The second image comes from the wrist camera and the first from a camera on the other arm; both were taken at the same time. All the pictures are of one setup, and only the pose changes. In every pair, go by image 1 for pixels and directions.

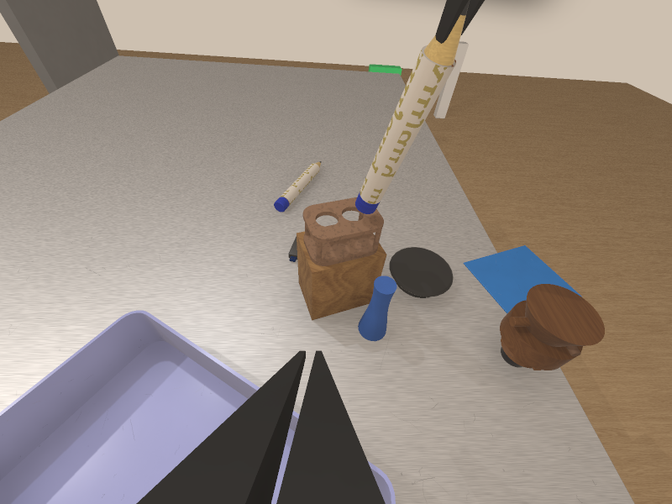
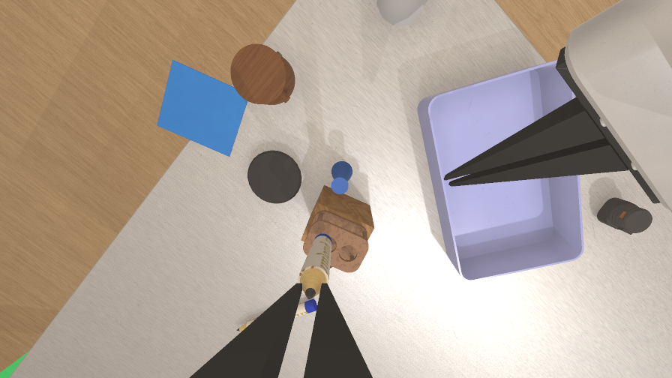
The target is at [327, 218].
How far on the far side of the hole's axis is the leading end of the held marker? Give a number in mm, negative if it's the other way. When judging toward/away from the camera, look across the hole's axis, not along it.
7.4

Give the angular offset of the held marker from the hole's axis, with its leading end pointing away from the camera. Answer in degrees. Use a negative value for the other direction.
13

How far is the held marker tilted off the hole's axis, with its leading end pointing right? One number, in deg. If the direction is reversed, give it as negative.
-10

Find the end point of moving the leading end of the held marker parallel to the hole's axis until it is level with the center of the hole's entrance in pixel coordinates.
[363, 217]

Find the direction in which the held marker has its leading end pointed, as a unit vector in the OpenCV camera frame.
[-0.22, 0.48, 0.85]

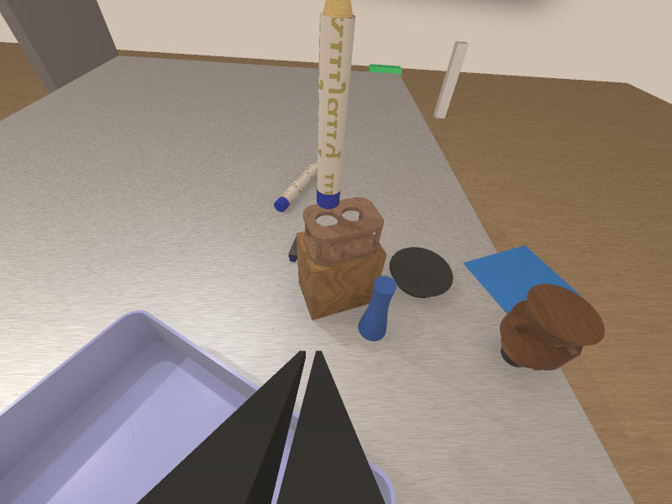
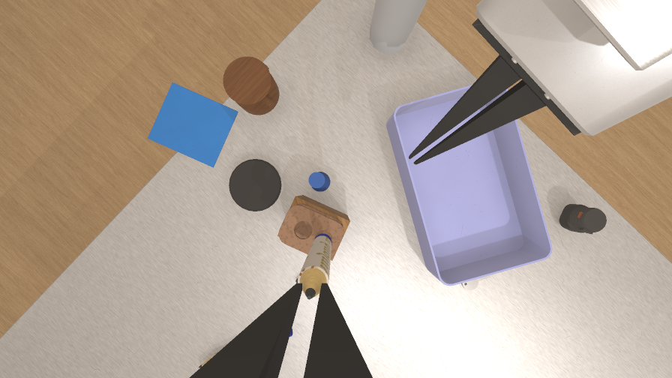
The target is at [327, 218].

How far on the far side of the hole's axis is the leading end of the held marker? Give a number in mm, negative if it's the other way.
0.0

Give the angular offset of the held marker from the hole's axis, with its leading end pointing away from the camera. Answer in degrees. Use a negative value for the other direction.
0

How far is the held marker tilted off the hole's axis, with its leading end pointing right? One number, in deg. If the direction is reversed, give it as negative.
0

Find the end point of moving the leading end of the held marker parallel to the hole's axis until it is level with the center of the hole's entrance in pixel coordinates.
[327, 218]

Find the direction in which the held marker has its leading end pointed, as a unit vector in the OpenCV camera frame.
[-0.06, 0.68, 0.73]

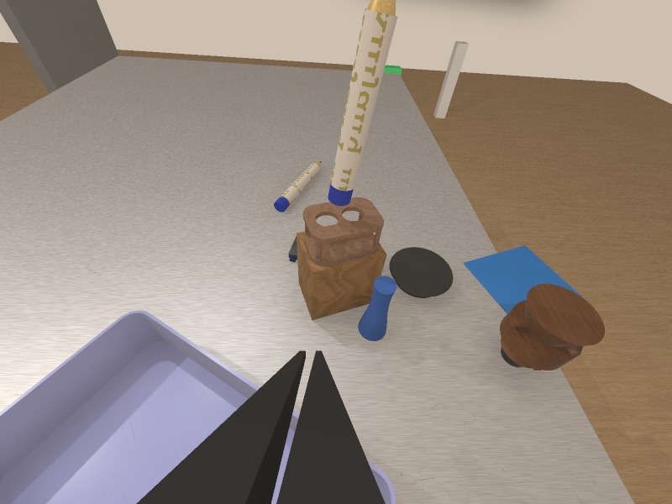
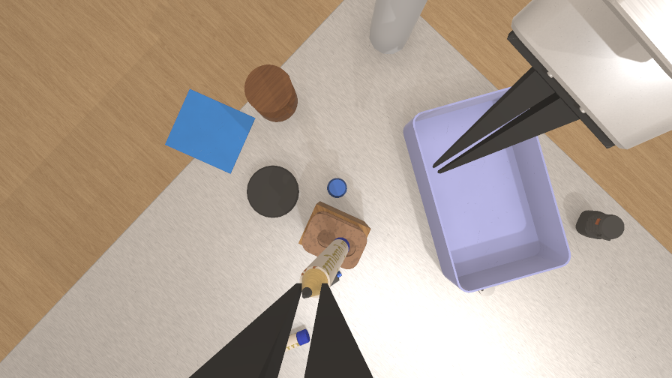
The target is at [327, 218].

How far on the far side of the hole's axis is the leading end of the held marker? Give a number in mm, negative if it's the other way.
1.2

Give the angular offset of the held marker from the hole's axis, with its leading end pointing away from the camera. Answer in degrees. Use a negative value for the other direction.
-5

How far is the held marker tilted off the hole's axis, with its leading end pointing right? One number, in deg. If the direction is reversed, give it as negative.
-7

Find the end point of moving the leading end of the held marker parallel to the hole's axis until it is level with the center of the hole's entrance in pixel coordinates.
[337, 218]

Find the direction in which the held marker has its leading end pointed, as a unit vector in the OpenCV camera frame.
[-0.18, 0.73, 0.66]

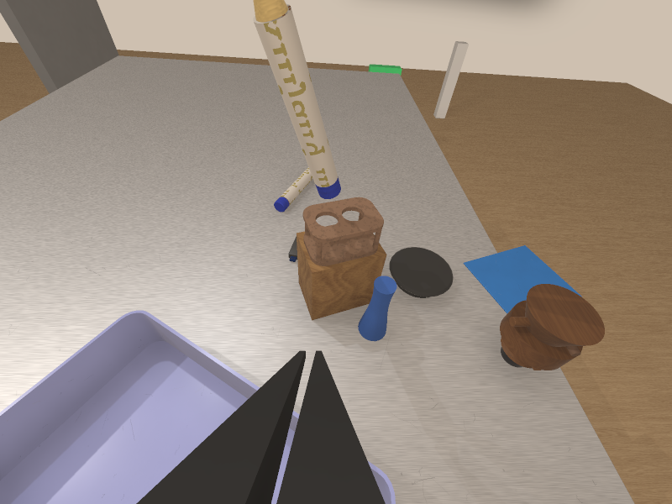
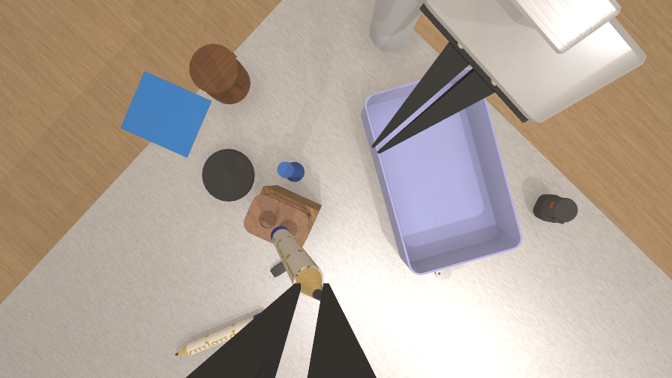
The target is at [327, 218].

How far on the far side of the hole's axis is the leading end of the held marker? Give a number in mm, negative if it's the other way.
4.4

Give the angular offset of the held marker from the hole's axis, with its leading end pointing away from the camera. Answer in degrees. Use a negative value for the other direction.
12

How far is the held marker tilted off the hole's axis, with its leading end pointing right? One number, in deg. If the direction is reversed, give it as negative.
15

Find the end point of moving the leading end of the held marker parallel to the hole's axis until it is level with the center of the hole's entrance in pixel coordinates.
[328, 215]

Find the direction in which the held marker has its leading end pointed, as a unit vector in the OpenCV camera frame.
[0.21, 0.51, 0.84]

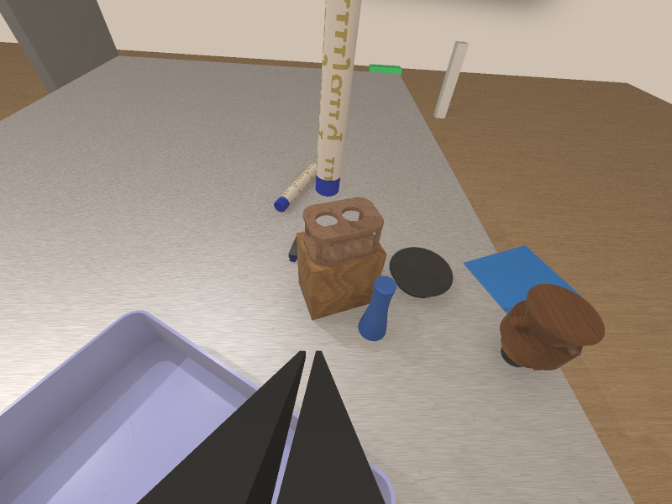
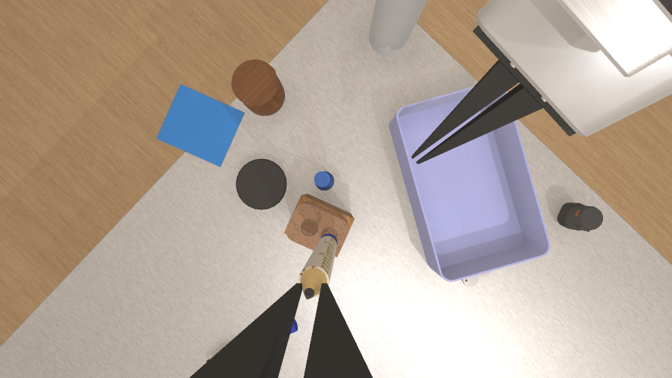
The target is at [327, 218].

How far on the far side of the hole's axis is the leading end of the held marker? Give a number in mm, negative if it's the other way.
1.3

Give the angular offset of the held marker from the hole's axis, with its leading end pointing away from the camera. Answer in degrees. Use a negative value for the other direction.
-2

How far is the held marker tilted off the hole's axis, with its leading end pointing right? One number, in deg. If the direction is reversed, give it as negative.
-2

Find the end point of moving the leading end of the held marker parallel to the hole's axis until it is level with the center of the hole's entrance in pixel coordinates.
[325, 217]

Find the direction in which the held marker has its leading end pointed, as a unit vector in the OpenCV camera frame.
[-0.10, 0.70, 0.70]

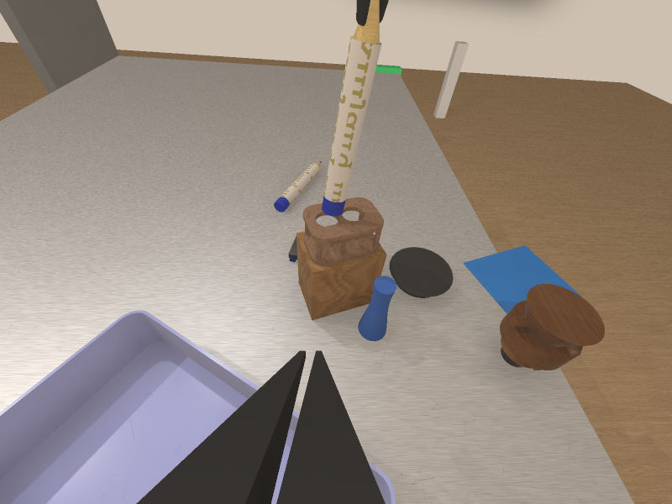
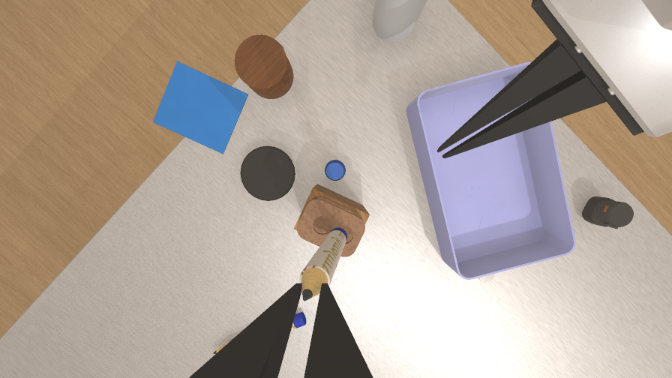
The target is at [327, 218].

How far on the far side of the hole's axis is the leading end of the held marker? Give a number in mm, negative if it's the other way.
4.2

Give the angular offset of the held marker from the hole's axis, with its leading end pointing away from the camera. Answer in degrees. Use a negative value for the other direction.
-4

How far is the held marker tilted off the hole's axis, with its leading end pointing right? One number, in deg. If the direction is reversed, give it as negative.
-6

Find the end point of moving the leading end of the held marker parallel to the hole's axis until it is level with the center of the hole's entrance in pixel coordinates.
[331, 216]

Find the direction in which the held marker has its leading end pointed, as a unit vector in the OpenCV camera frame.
[-0.17, 0.72, 0.67]
